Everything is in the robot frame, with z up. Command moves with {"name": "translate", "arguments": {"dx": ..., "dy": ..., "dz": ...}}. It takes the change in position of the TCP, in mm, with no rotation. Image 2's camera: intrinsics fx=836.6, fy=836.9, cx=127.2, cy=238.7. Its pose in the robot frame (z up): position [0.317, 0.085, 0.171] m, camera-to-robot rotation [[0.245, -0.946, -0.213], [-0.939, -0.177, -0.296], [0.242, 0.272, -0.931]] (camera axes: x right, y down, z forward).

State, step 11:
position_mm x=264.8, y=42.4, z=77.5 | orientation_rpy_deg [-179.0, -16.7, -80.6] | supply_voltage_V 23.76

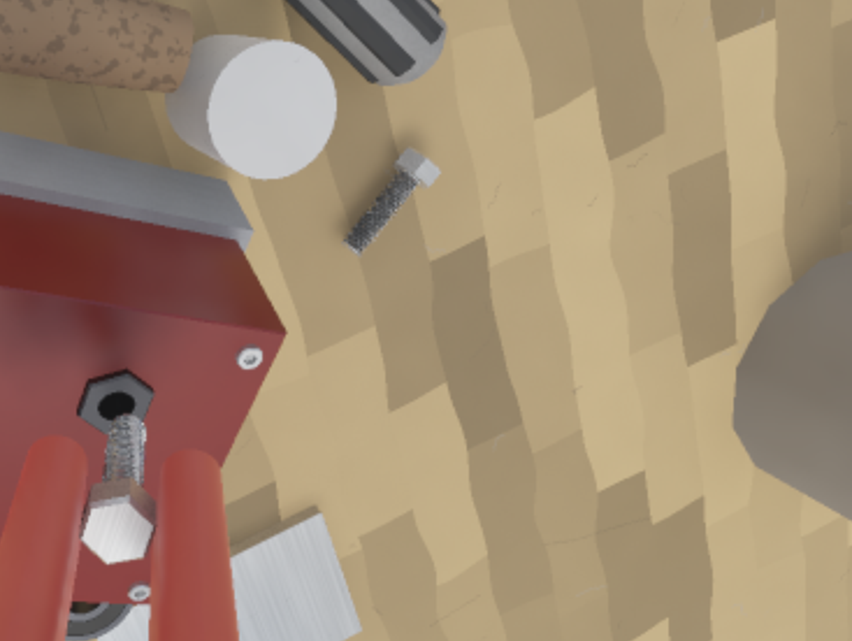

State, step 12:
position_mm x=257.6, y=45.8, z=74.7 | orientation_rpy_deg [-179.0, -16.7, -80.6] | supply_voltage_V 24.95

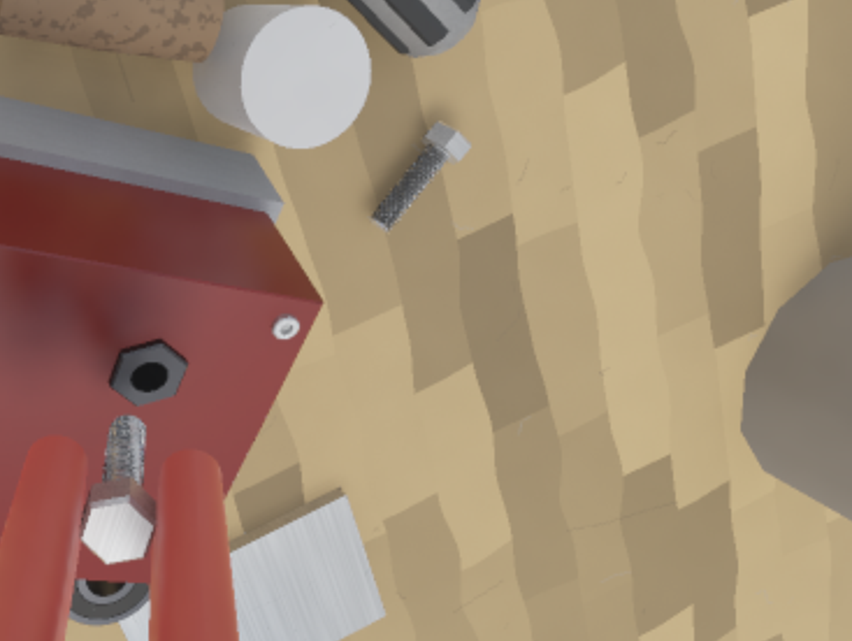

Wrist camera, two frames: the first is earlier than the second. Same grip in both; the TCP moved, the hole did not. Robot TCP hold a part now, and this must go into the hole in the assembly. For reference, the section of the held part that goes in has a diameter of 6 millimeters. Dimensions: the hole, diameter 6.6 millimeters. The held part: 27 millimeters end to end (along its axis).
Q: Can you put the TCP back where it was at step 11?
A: {"name": "translate", "arguments": {"dx": 7.2, "dy": -3.4, "dz": 2.8}}
